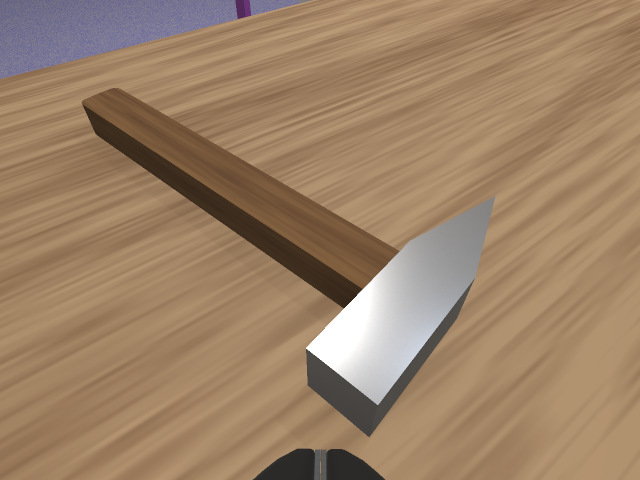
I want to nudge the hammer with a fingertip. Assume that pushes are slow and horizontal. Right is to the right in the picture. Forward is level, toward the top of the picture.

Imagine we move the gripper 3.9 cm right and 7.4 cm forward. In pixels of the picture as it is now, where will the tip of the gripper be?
(413, 269)

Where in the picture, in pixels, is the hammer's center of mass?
(380, 289)

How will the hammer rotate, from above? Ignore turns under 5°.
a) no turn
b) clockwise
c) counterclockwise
c

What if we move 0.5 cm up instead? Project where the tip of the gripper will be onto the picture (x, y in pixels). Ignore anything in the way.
(320, 459)
